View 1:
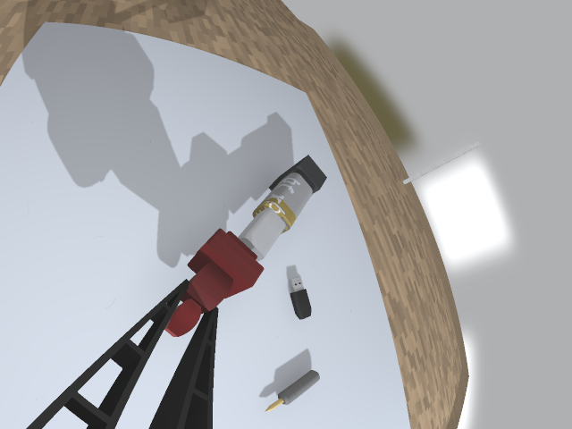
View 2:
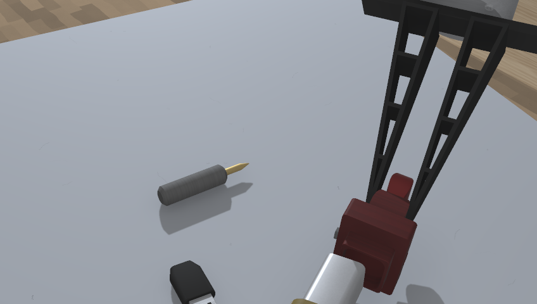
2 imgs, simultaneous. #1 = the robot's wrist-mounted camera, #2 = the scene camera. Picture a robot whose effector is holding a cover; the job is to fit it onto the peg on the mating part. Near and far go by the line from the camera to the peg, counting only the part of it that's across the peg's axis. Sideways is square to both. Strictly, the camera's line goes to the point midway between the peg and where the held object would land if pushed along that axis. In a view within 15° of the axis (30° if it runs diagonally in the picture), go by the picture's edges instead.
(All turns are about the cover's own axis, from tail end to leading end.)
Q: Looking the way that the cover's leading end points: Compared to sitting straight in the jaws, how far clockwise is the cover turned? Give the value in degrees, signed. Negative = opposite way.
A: -6
